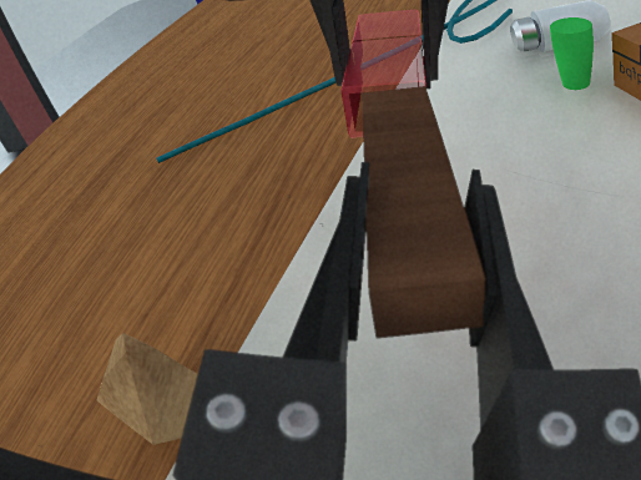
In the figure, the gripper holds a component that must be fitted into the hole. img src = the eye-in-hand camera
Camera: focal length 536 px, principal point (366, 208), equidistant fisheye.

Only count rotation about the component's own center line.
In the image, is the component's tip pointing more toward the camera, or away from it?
away

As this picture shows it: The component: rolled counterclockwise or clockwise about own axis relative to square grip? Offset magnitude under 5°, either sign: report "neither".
counterclockwise

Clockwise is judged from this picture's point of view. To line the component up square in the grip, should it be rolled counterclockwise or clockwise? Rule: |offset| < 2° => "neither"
clockwise

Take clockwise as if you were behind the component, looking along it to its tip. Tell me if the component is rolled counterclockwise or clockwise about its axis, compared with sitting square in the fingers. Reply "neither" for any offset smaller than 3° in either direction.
counterclockwise
